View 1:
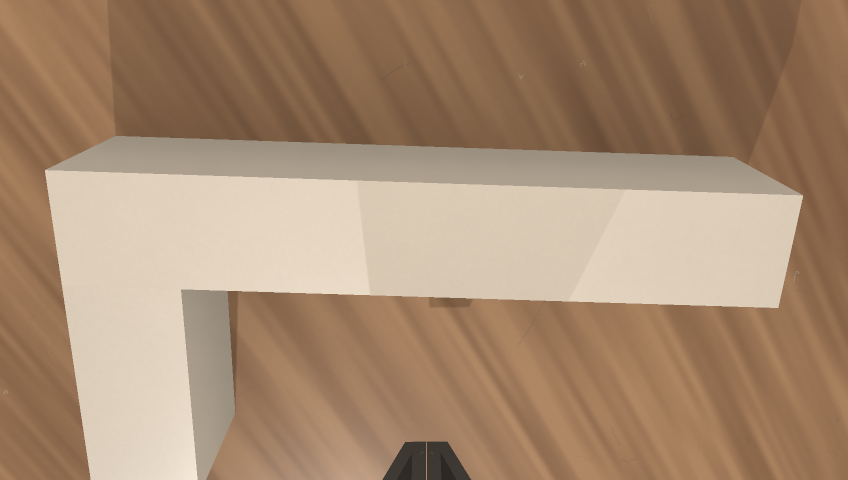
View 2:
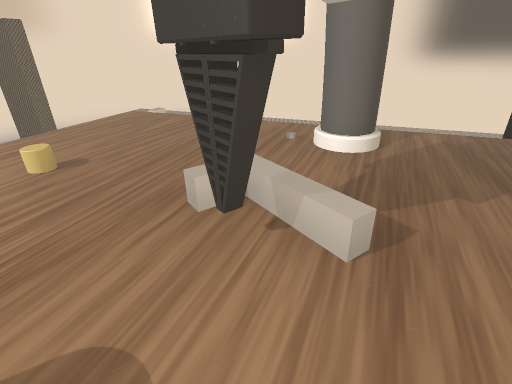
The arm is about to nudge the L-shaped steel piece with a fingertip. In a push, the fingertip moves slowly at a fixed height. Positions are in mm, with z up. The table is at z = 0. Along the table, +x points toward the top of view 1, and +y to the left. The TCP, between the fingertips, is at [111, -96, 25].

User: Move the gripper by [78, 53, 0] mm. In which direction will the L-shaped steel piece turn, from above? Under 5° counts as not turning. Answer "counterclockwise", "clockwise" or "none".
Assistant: clockwise

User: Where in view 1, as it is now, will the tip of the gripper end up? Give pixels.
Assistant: [143, 121]

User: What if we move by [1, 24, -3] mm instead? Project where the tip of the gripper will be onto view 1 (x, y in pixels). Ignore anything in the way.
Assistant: [318, 458]
